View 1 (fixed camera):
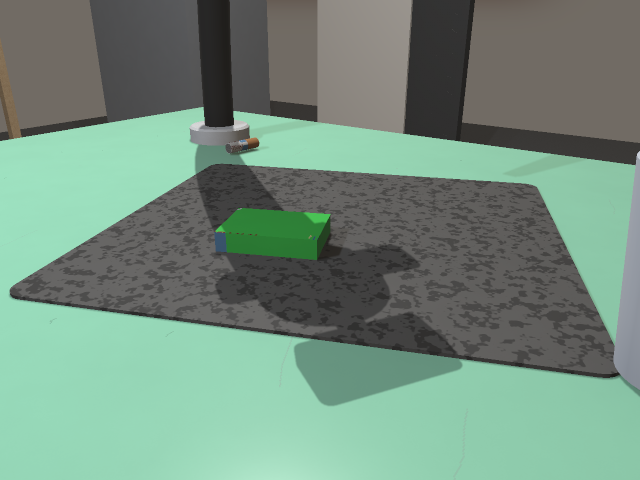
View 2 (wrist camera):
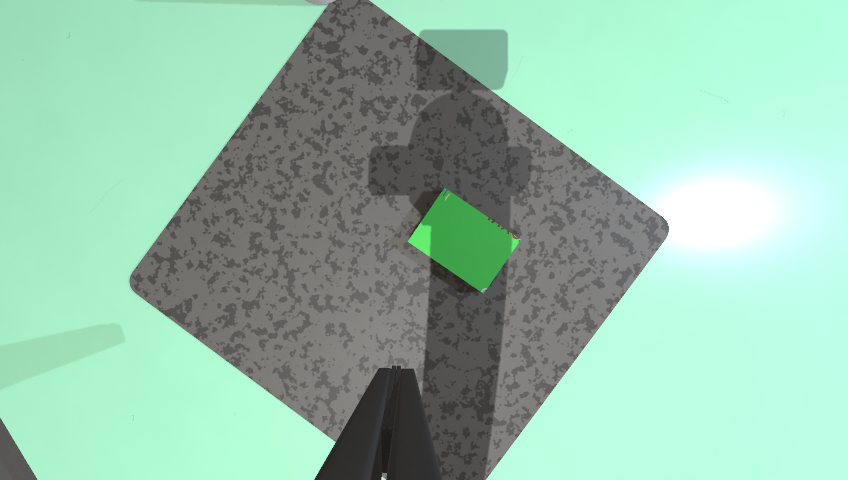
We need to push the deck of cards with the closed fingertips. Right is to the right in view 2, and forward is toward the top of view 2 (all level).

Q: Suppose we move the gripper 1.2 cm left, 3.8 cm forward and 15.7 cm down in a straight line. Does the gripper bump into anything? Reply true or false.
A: false
